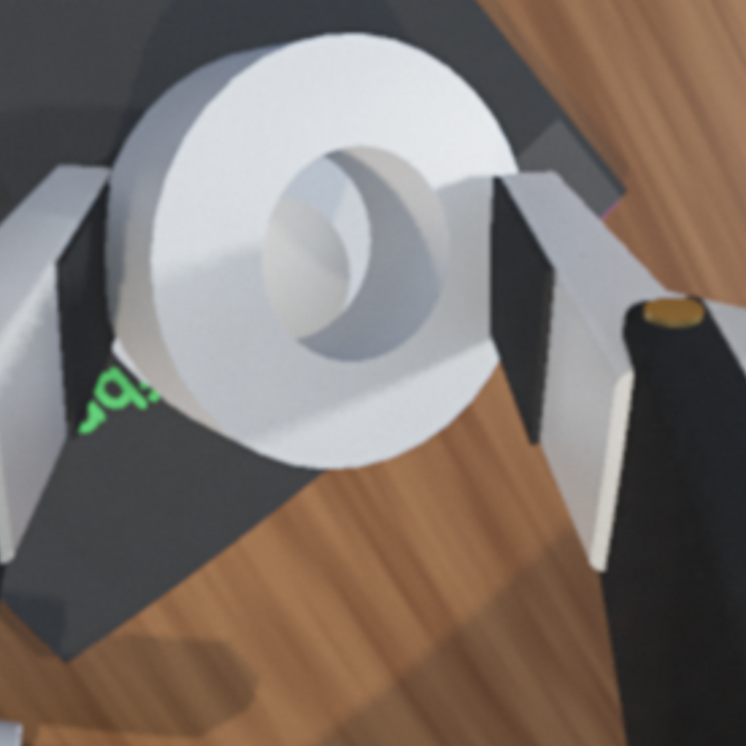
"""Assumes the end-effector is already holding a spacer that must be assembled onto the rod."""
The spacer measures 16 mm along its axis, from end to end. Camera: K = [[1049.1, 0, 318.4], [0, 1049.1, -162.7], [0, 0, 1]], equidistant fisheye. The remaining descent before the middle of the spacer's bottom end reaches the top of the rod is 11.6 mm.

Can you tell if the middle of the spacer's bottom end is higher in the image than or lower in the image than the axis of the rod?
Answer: Higher
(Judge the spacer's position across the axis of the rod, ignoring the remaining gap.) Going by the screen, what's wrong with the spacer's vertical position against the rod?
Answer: It's high
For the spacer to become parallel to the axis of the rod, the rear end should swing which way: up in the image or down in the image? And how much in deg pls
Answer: 0 degrees
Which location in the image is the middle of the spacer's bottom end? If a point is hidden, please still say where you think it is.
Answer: (286, 244)
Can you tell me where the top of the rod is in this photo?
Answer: (268, 276)
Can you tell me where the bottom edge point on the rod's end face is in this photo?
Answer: (267, 358)
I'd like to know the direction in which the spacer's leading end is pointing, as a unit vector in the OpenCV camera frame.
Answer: [-0.52, 0.26, 0.81]
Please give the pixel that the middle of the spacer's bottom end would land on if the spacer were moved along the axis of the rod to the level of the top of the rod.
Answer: (270, 238)
